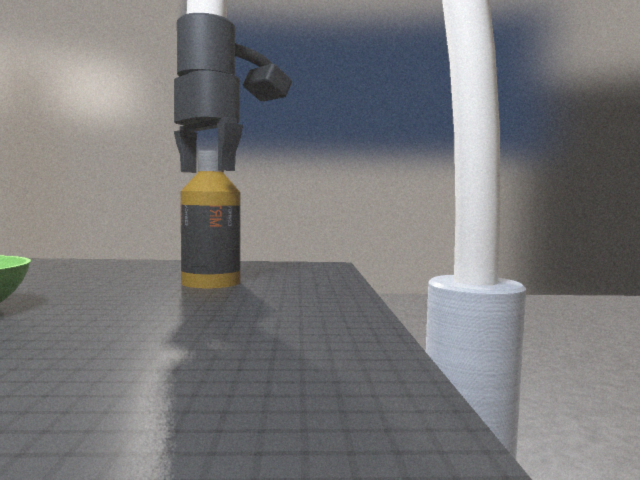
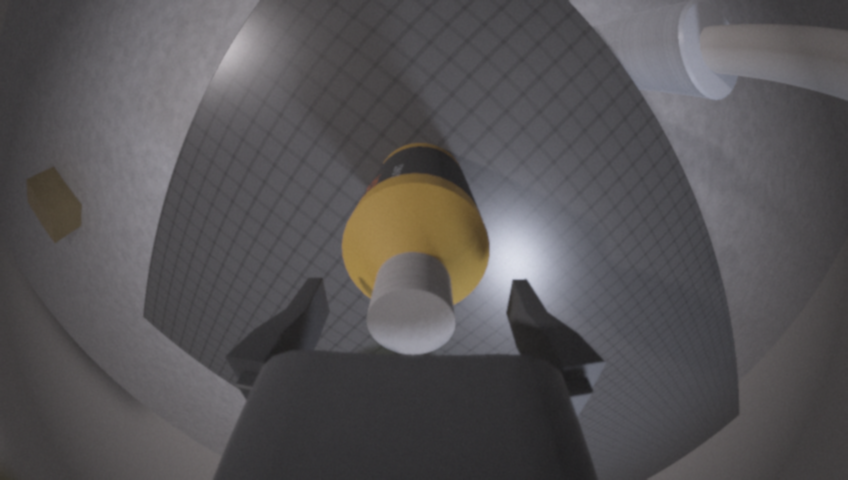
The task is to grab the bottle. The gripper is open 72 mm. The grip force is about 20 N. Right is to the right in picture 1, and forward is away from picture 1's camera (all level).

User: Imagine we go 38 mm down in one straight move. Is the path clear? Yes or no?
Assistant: No
